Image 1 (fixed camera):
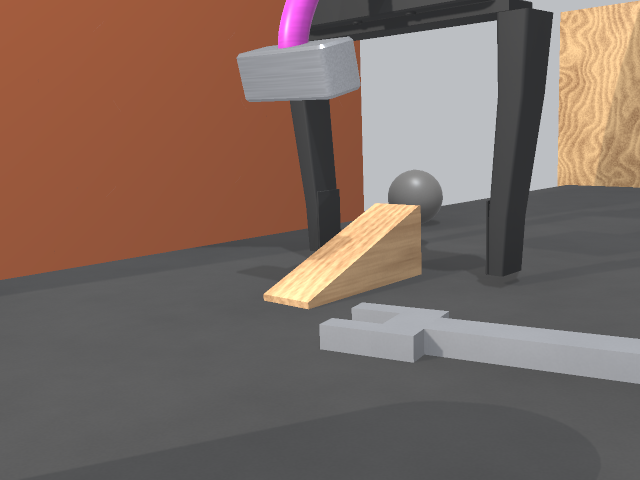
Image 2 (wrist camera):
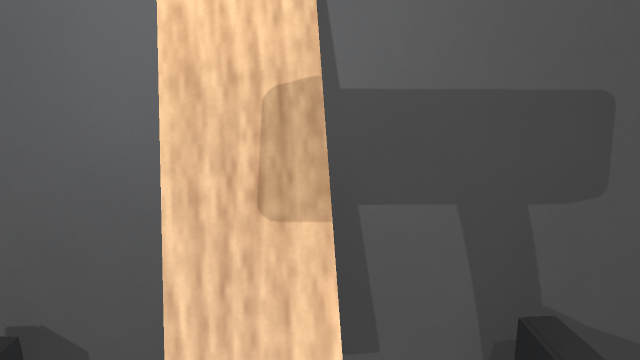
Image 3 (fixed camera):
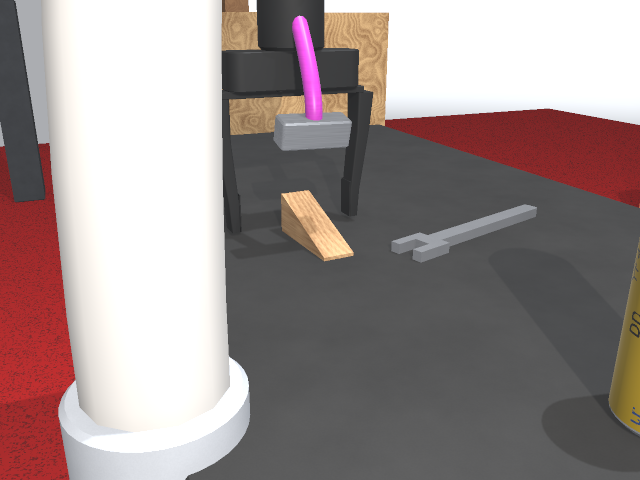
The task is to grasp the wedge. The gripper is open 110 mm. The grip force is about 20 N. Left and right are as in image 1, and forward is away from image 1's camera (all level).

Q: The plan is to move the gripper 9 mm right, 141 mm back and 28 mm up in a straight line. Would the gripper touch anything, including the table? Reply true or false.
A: true
